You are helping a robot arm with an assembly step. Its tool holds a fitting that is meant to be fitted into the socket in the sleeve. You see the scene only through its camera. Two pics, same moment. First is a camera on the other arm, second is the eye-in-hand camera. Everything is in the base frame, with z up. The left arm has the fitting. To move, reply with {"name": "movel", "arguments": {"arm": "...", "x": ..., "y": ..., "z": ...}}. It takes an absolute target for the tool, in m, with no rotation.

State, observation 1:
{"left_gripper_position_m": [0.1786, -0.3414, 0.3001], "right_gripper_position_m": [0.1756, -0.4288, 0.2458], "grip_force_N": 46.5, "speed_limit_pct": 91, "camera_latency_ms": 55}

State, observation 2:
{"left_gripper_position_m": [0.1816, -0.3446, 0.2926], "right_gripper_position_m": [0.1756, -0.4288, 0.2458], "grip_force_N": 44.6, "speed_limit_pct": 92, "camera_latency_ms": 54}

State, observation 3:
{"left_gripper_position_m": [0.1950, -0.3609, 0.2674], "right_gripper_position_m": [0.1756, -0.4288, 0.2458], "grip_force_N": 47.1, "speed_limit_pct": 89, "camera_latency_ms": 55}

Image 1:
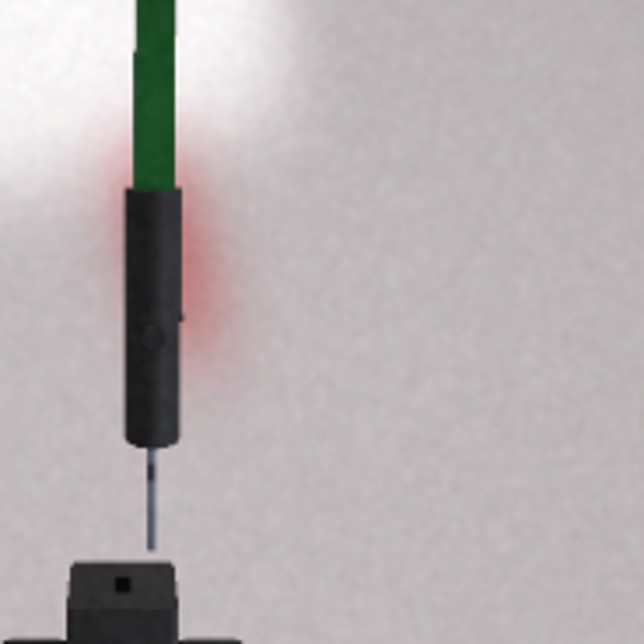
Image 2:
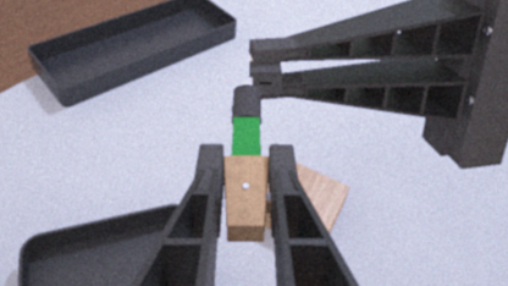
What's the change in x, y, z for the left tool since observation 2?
[0.0134, -0.0163, -0.0252]
